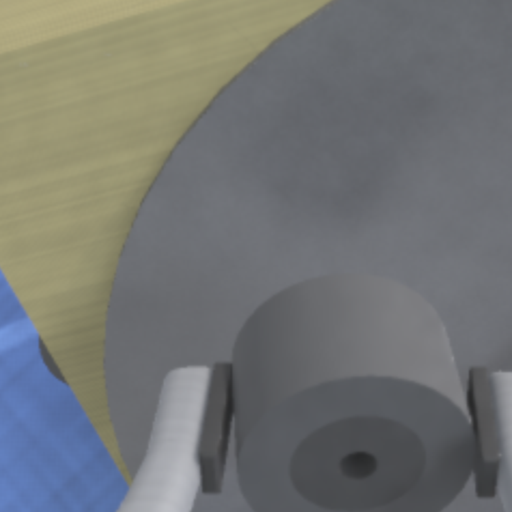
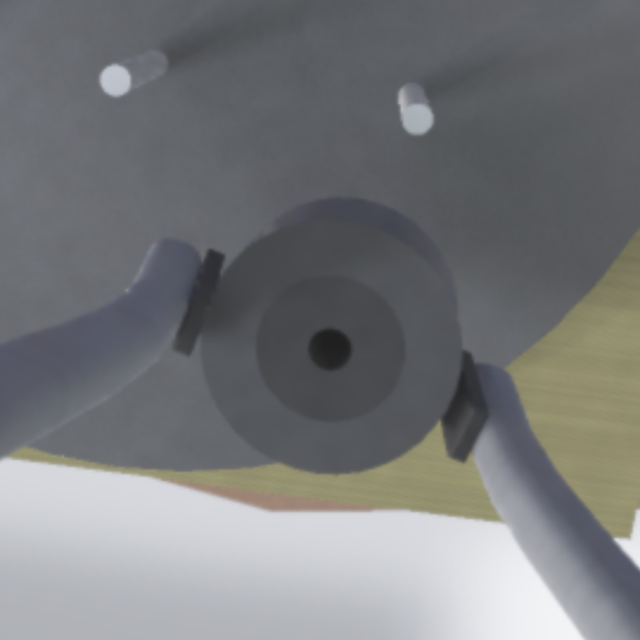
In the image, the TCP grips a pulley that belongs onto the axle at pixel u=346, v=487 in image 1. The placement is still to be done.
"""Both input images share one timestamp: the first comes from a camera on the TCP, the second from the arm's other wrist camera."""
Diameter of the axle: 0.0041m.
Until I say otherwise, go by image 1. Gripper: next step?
Tilt the pulley's tail end 4 degrees to the left and 3 degrees nearer to the camera, pivoting on its leading end. Move the pulley 28.3 mm further from the camera. Then slide it straight on.
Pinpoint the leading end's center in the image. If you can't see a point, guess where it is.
[340, 358]
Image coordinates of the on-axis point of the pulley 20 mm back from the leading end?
[356, 455]
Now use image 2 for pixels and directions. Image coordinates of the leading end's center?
[343, 310]
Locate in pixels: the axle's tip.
[417, 119]
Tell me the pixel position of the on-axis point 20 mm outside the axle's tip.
[422, 140]
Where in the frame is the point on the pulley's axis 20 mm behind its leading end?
[331, 345]
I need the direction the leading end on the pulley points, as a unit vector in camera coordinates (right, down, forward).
[0.08, -0.18, 0.98]
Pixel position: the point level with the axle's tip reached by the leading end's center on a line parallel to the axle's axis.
[343, 307]
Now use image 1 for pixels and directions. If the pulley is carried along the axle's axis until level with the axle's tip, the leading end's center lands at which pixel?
[339, 352]
